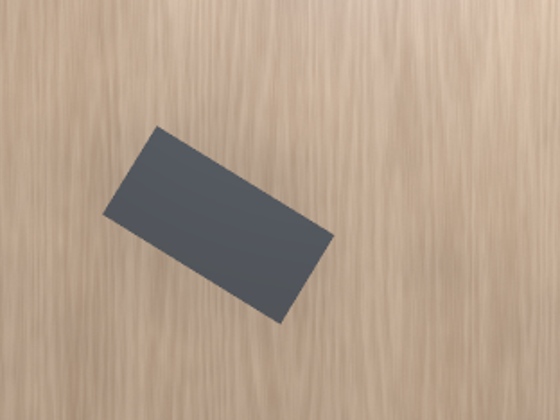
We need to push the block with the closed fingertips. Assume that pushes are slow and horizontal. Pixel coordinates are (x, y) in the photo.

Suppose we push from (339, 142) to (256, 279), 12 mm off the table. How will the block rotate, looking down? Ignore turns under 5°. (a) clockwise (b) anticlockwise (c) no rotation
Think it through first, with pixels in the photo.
In the photo, it goes mostly down.
The center of mass is at (214, 221).
The push's line passes right of the center of mass.
Pushing down, right of the center of mass, turns it clockwise.
Answer: a
